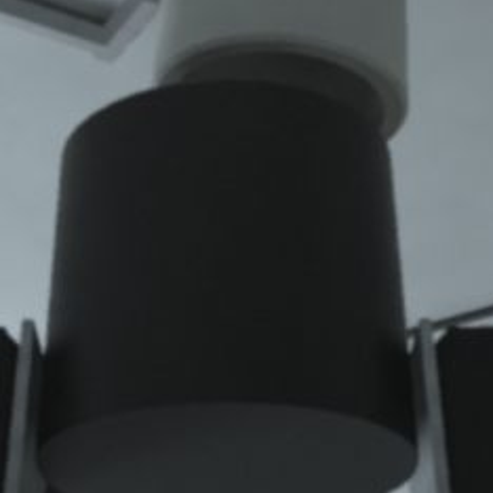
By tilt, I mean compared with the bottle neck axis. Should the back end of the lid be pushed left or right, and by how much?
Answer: Left, 4°
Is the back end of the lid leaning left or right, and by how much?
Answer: Right, 4°
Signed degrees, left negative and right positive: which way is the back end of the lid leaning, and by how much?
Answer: +4°
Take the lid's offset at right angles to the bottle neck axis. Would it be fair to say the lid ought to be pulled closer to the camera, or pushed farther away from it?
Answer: pulled
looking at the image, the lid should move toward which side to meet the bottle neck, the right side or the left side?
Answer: the right side
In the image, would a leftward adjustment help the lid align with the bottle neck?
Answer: No
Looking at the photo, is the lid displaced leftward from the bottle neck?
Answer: Yes
